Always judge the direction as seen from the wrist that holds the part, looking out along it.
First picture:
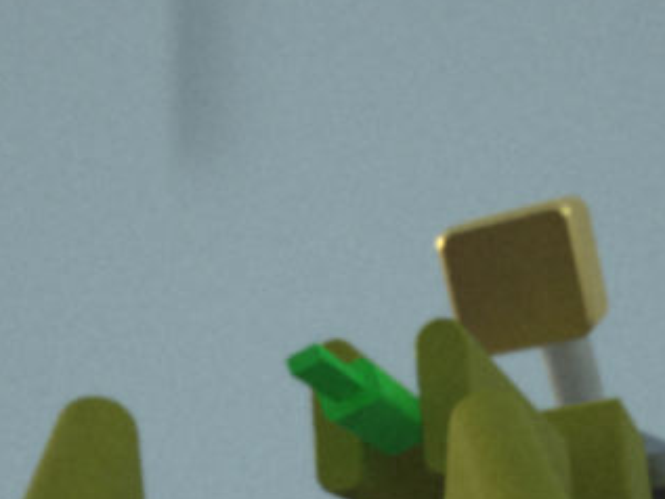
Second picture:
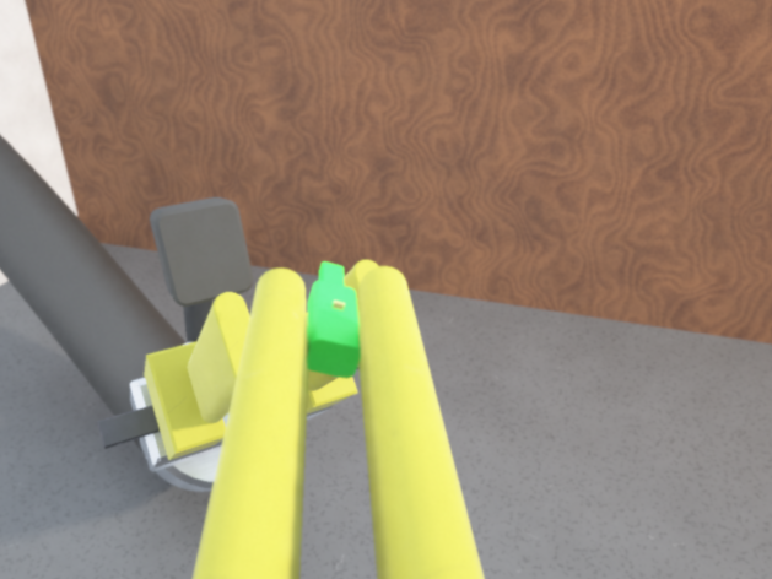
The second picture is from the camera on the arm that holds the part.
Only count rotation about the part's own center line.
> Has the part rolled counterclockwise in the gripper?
no
